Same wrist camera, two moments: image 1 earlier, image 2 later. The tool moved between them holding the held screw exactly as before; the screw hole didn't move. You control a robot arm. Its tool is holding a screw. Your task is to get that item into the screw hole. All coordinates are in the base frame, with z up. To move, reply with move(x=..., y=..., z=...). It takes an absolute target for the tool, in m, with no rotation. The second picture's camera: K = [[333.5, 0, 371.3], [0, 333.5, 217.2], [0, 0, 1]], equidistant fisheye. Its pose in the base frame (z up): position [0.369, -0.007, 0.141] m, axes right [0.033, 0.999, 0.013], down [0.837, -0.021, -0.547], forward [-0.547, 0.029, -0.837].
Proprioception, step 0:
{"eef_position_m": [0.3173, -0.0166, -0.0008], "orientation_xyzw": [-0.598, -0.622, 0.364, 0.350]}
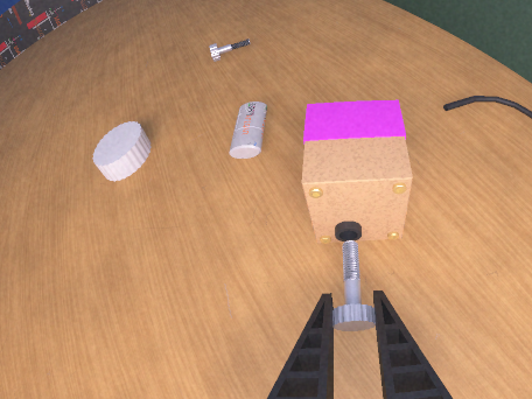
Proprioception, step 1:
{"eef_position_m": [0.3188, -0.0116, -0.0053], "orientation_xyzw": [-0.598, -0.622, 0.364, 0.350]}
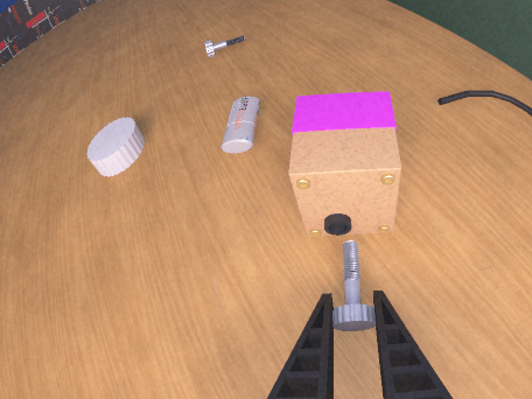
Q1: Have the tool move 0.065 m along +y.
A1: move(x=0.3188, y=0.0534, z=-0.0053)
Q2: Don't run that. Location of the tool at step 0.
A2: [0.3173, -0.0166, -0.0008]
